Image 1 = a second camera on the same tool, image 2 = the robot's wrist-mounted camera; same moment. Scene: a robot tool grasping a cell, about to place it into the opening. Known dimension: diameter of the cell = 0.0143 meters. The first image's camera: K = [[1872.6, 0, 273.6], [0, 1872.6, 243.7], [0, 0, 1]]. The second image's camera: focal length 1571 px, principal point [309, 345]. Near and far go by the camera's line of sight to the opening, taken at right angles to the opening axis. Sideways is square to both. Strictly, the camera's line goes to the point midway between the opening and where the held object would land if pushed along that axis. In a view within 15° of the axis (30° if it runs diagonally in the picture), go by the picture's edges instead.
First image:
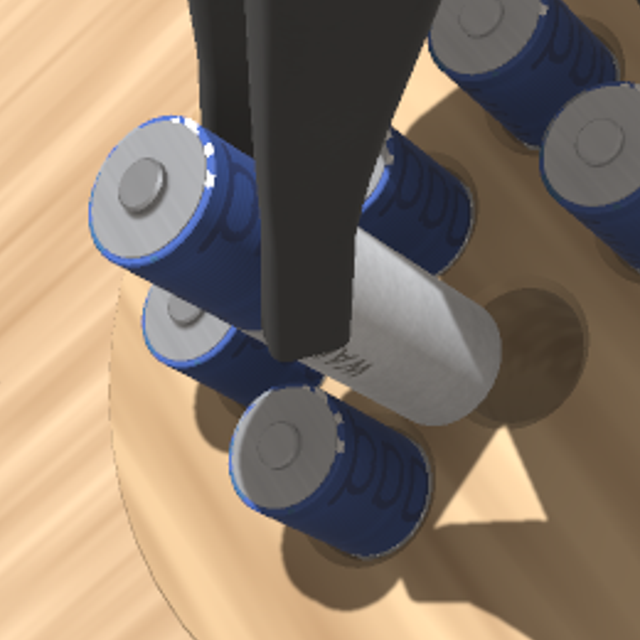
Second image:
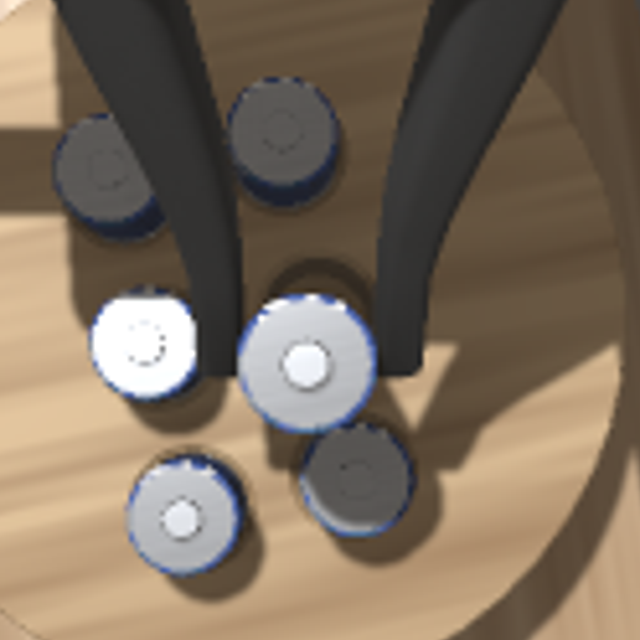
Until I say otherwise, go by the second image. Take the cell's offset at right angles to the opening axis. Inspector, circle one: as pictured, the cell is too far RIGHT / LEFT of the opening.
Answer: Left
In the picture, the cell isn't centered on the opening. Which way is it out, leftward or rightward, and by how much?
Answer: Leftward, 0.7 mm
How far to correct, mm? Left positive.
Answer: -0.7 mm
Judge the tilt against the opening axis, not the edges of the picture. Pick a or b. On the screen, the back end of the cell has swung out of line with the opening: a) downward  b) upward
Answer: a
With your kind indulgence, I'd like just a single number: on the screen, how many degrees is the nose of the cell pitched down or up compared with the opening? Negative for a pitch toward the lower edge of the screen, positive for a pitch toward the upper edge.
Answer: +2.3°
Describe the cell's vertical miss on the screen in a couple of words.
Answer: Too far down
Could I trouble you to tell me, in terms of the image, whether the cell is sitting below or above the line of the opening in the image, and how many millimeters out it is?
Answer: Below, 6.1 mm
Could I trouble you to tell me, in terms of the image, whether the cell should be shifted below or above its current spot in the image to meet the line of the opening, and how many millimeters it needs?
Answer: Above, 6.1 mm
